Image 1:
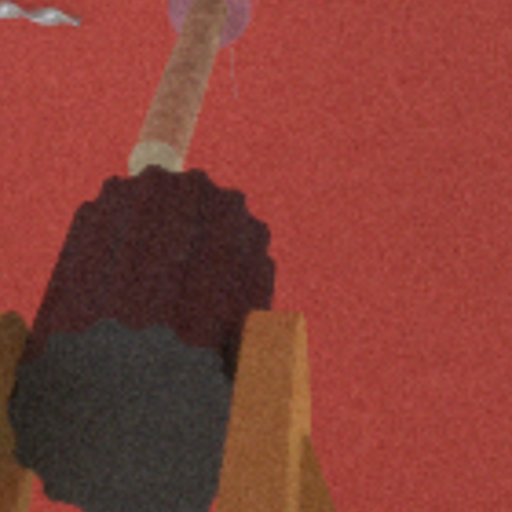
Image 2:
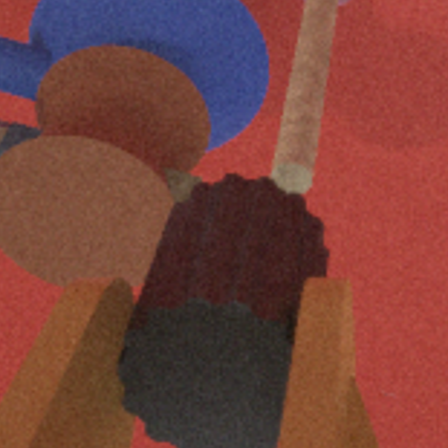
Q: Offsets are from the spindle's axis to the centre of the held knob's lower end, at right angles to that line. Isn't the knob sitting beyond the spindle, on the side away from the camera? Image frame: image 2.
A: No
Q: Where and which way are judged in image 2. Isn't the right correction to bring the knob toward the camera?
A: No
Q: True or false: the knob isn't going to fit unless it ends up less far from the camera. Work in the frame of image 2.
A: False
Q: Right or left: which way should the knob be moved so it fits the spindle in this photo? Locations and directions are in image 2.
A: right
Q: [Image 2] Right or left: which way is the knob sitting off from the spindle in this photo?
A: left
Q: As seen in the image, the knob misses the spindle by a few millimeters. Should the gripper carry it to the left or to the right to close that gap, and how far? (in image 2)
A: To the right, 3.7 mm
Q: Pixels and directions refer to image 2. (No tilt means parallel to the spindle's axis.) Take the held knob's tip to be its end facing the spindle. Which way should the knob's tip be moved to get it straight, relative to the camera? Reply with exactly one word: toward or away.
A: toward
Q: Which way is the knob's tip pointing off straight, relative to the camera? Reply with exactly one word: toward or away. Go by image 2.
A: away
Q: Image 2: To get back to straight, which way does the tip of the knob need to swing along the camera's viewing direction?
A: Toward the camera
